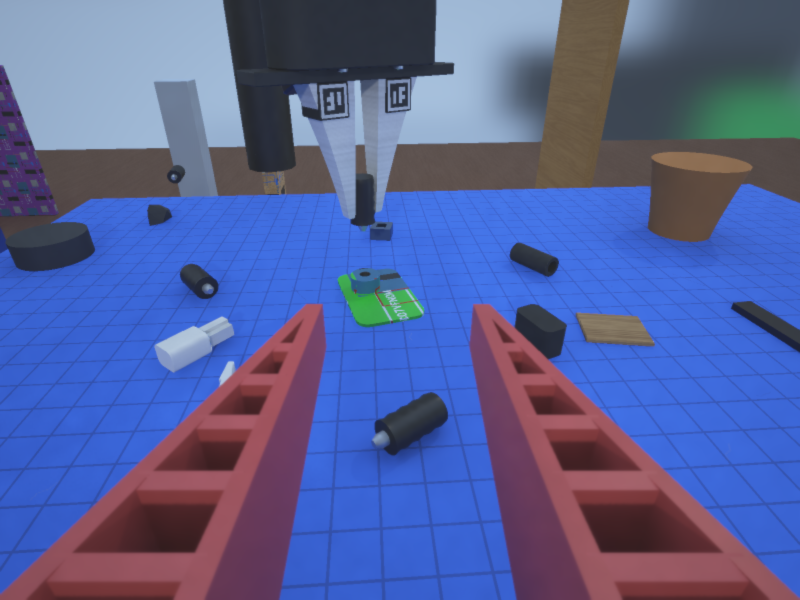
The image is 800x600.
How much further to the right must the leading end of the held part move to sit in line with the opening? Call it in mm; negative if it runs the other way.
0
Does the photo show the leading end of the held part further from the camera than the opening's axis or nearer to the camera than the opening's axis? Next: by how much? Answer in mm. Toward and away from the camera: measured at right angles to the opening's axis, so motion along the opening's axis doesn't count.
0 mm
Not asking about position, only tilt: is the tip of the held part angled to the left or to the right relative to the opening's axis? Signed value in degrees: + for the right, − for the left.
0
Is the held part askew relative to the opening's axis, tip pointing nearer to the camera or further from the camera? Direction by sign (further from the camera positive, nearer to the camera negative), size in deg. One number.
0
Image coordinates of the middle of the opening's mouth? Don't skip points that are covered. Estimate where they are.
(365, 274)
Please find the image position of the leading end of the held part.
(363, 230)
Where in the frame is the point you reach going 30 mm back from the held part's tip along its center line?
(361, 181)
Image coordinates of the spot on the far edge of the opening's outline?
(364, 271)
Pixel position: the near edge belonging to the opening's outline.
(365, 276)
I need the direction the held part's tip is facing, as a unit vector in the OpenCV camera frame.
[0.00, 0.87, 0.49]
